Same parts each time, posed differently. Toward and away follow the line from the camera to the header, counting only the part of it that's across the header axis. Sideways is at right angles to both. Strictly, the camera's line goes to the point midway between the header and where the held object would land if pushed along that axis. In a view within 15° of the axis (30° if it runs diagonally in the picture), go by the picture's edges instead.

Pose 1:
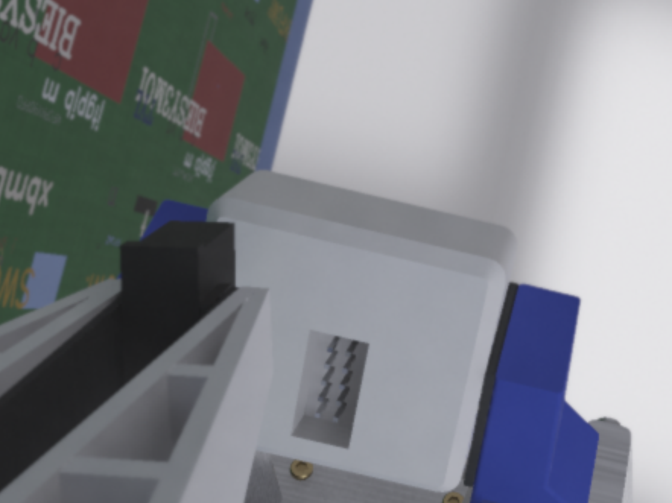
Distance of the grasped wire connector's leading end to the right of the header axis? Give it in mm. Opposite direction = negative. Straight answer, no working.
-10.6
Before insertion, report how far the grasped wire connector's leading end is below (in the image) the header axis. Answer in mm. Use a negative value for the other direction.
-19.6
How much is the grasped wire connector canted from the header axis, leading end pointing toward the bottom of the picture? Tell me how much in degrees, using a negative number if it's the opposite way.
4.3
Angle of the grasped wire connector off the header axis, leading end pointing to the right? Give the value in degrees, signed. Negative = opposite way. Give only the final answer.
-5.0

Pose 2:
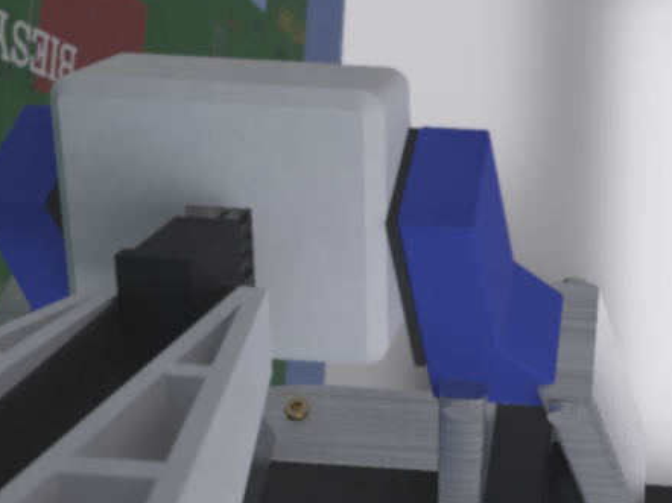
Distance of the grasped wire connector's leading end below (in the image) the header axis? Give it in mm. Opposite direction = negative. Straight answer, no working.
0.0
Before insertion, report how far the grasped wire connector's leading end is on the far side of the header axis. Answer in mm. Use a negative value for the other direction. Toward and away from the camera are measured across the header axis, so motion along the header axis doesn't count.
0.0
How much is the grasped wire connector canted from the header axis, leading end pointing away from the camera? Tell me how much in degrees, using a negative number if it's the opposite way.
0.0
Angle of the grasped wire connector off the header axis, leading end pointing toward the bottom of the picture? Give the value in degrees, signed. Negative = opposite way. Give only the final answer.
0.0

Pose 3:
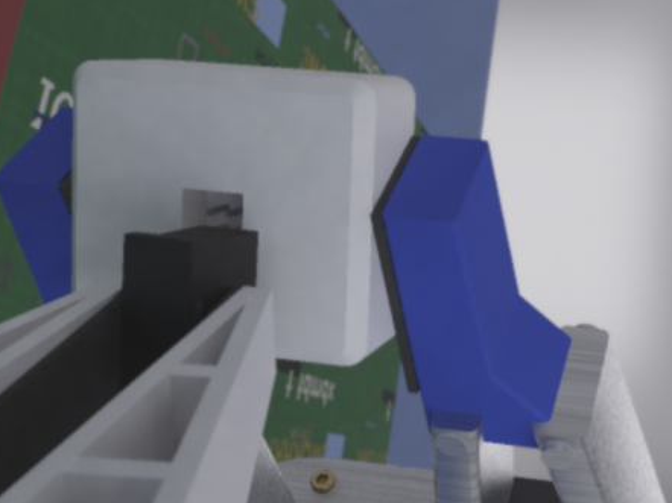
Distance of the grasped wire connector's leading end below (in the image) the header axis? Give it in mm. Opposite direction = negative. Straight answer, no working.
4.9
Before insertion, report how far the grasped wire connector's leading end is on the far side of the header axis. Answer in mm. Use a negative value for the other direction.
-2.2
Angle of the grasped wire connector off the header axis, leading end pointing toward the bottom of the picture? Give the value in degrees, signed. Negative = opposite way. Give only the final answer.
3.0

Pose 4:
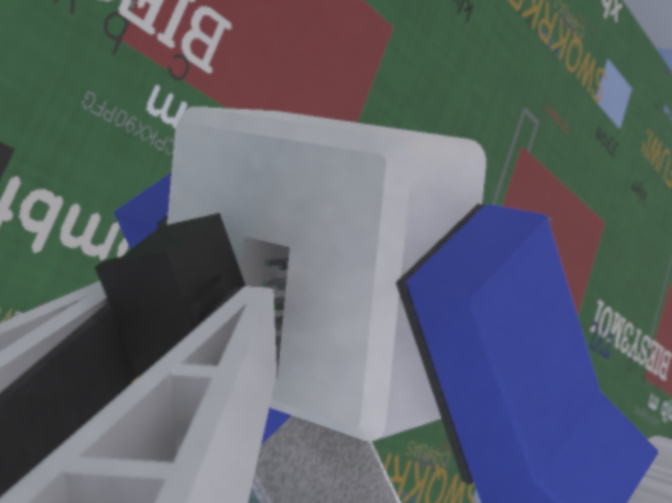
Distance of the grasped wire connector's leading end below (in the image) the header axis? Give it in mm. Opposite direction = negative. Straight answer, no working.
-4.1
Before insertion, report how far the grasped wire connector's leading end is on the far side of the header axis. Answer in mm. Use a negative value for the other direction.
2.0
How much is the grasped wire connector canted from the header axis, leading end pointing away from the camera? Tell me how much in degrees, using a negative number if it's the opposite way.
25.4
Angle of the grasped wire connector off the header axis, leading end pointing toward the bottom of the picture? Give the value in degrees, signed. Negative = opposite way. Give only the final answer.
-20.2

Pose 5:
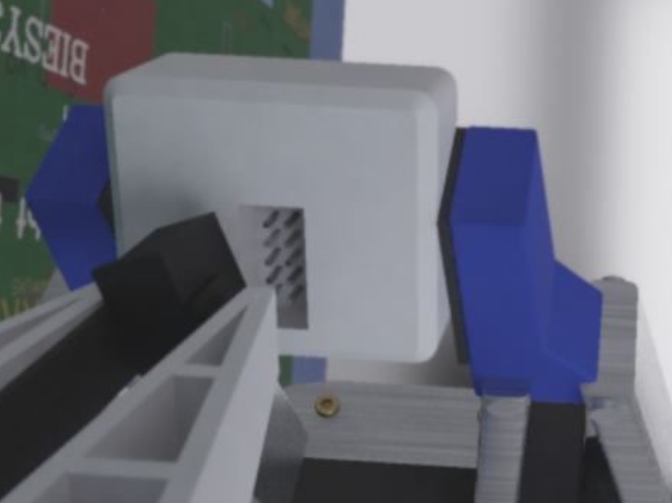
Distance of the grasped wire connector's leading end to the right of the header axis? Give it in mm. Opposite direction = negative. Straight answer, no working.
-6.1
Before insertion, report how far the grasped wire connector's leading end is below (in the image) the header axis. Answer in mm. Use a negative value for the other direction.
-0.2
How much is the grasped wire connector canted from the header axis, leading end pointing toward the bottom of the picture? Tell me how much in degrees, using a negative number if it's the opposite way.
-0.6
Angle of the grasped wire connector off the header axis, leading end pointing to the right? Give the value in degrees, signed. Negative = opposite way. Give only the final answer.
-0.1
